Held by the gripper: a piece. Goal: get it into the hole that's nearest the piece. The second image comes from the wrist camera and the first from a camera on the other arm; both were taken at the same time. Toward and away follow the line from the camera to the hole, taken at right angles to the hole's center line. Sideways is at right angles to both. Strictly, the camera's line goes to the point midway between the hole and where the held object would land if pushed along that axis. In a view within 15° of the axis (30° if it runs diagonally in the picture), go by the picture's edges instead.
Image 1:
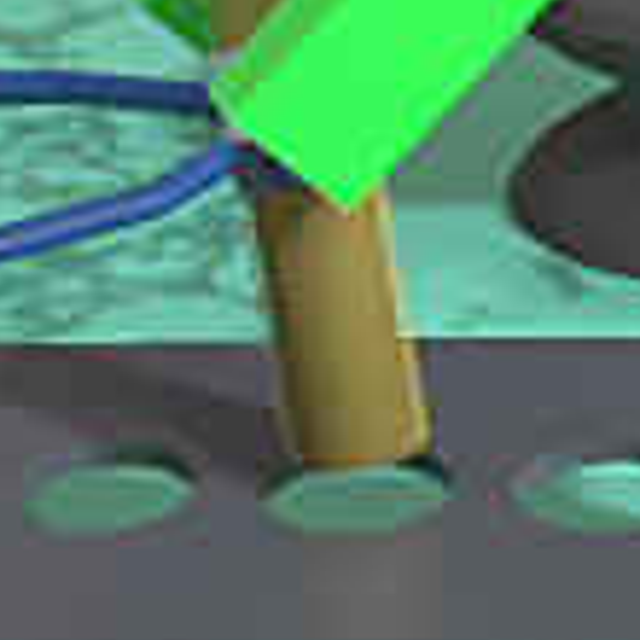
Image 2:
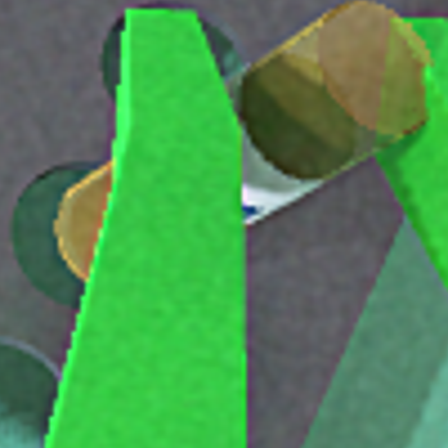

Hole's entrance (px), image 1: [354, 485]
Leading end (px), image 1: [358, 457]
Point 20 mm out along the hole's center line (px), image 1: [331, 192]
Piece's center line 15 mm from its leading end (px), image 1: [317, 223]
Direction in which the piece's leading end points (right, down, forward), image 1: [0.18, 0.95, 0.26]
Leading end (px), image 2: [103, 237]
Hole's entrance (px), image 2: [89, 235]
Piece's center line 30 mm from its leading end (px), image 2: [328, 97]
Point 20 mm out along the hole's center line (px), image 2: [141, 137]
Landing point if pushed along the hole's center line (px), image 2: [100, 243]
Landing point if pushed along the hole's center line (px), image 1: [360, 478]

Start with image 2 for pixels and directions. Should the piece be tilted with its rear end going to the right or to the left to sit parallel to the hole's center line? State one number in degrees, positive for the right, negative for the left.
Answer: -16
